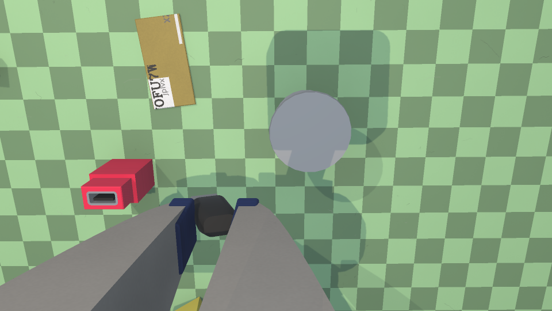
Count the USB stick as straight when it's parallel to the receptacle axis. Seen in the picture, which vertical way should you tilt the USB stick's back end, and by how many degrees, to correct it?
Down, 5°

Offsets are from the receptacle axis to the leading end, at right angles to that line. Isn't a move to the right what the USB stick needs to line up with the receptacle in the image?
No

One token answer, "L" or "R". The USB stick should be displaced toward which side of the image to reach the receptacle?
L

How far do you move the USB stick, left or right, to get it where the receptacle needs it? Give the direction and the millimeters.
50 mm left

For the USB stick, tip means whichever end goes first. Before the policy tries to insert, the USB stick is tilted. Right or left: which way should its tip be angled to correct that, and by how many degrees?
Right, 21 degrees

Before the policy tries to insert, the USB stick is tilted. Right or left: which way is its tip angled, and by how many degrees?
Left, 21 degrees

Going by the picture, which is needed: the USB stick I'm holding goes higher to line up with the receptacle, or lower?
lower

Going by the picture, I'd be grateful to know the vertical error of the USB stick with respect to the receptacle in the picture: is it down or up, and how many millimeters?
Up, 2 mm
